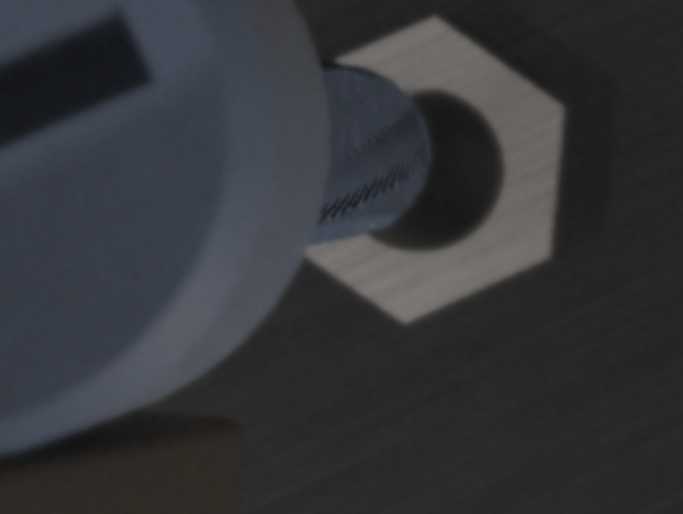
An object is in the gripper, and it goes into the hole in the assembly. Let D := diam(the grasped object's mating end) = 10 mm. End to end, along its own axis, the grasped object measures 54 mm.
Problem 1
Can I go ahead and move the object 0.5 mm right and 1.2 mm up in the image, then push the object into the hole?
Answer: No. That move goes the wrong way. Shift the object 0.5 mm right and 1.2 mm down in the image. Then slide it straight in.
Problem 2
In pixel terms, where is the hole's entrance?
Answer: x=419, y=169
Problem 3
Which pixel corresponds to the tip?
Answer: x=344, y=151
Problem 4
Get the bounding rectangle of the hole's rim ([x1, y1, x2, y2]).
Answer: [334, 87, 504, 252]
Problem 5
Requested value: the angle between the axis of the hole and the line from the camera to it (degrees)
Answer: 10°
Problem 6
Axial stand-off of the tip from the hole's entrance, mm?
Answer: Unclear from nearly end-on: roughly 10 to 24 mm. A side view would help.
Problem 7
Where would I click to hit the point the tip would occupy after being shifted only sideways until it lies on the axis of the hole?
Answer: x=353, y=172
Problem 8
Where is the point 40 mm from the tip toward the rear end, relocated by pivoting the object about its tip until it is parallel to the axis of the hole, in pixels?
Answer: x=92, y=150
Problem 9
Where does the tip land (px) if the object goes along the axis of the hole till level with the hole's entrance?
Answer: x=411, y=152
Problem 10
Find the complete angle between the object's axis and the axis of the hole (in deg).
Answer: 0°
